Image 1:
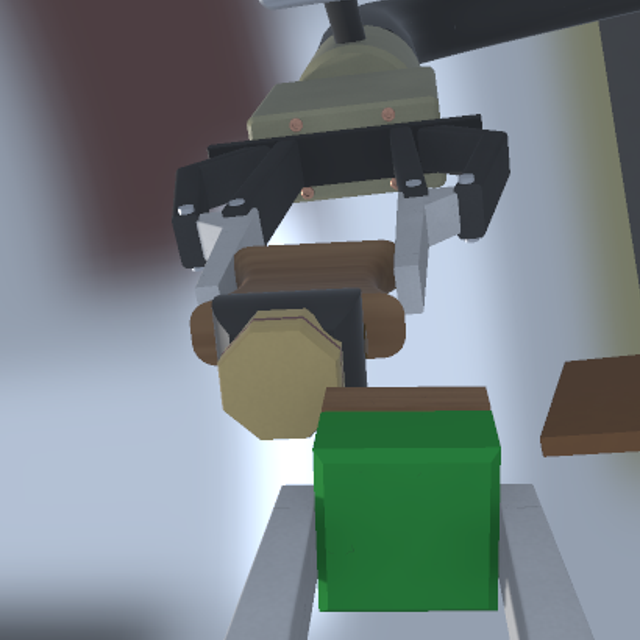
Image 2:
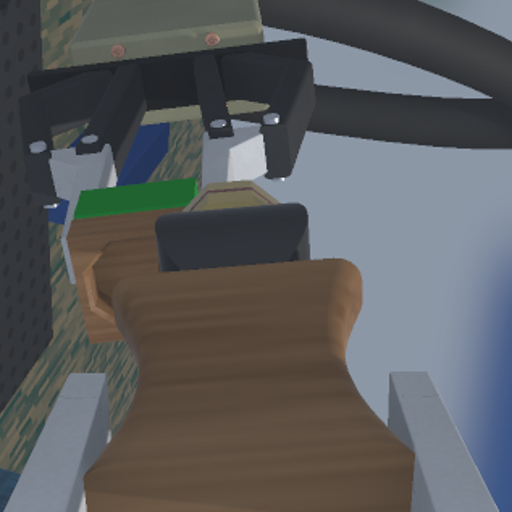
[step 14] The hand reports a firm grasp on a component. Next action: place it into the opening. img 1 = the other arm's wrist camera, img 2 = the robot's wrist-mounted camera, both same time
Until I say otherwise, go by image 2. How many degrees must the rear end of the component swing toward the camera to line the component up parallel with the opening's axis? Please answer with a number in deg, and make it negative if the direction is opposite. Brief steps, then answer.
Leading end at (233, 225)
50 mm back along its center line: (242, 377)
If it were straight, that would be at (240, 382)
The difference has a component of 4.4 px toward the camera
At about 5.32 px/mm, that's 4.4 / 5.32 = 0.8 mm
Its rear end leans asin(0.8 / 50) = 1° that way, so its leading end points away from the camera
Answer: -1

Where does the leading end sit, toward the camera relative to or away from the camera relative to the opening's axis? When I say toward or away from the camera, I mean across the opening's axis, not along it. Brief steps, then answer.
Image 2: leading end at (233, 225), opening at (140, 285)
Image 1: leading end at (279, 386), opening at (406, 459)
Let g be the gap along the axis, d the offset away from image 2's camera, and s the offset to the right in image 2
s ≈ 18.8 mm
In image 2 it looks -14.6 mm out along the axis: 0.54 g + 0.84 d - 0.08 s = -14.6
In image 1 it looks 12.3 mm out along the axis: 0.46 g - 0.87 d - 0.17 s = 12.3
Solving: g = 1.9 mm, d = -16.8 mm
Answer: toward
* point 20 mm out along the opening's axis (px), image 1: (406, 411)
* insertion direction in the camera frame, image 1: [-0.01, 0.25, -0.97]
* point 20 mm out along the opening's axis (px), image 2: (132, 341)
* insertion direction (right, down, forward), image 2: [-0.01, -0.39, 0.92]
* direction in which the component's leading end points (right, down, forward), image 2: [-0.02, -0.38, 0.93]
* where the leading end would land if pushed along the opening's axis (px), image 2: (232, 221)
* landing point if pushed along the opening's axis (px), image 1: (277, 390)

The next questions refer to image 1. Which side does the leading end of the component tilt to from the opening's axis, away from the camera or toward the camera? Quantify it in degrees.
1° away

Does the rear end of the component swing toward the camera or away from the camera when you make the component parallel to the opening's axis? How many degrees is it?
1° away
